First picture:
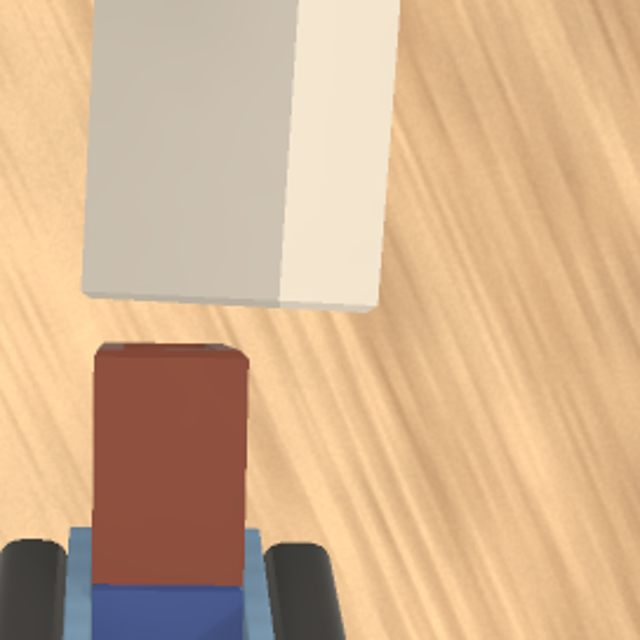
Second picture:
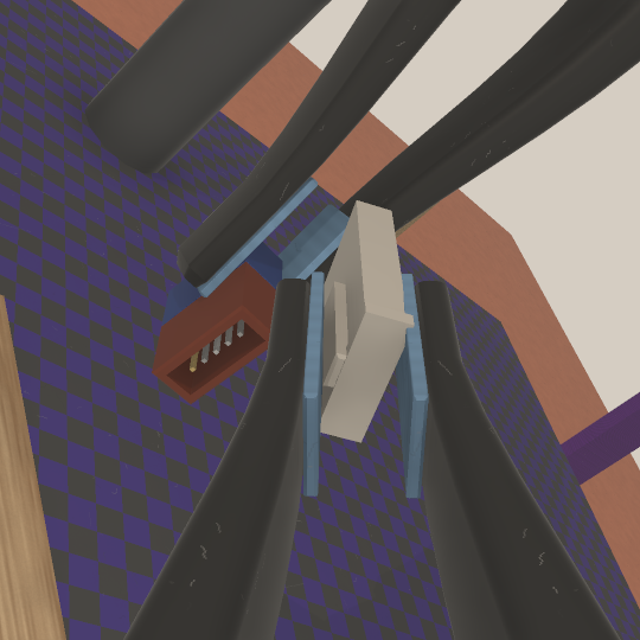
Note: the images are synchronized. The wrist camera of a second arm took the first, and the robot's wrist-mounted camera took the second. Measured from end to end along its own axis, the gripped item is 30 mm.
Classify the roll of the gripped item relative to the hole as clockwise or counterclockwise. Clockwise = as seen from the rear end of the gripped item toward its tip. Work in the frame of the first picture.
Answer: Counterclockwise
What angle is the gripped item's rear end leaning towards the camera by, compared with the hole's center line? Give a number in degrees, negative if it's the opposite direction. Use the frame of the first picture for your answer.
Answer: 0
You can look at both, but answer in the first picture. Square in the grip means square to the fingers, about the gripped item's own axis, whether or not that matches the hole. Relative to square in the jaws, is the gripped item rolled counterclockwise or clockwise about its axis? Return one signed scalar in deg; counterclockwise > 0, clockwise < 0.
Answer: -18
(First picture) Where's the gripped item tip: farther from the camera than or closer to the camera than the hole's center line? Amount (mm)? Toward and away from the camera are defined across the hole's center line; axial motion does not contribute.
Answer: Closer, 28.2 mm
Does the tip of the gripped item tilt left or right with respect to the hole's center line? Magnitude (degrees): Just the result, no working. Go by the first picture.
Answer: Left, 2°
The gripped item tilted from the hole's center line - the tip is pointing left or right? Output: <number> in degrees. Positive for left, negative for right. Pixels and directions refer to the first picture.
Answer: 2
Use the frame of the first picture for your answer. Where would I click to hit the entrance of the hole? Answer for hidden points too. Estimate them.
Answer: (167, 346)
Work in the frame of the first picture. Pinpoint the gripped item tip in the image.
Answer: (219, 305)
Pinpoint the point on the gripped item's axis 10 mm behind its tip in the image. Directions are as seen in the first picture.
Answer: (233, 67)
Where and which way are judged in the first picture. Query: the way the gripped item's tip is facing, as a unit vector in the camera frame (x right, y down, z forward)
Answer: [-0.05, 0.98, 0.18]
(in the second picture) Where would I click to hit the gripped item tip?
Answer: (354, 253)
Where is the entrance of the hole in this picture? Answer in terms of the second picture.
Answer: (215, 358)
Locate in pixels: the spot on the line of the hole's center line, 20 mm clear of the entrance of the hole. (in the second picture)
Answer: (204, 447)
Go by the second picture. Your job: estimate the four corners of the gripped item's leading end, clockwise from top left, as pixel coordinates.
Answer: (356, 199), (391, 209), (353, 303), (320, 294)
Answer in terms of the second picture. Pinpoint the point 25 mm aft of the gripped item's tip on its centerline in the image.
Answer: (361, 356)
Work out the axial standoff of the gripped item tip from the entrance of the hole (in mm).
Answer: 2.4 mm
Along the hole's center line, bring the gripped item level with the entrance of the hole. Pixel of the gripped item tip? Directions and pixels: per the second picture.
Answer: (353, 244)
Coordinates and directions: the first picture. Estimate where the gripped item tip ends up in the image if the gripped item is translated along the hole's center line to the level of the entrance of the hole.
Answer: (218, 361)
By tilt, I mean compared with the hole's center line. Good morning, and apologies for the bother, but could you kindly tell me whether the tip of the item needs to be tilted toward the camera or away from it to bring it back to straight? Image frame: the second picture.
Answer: Toward
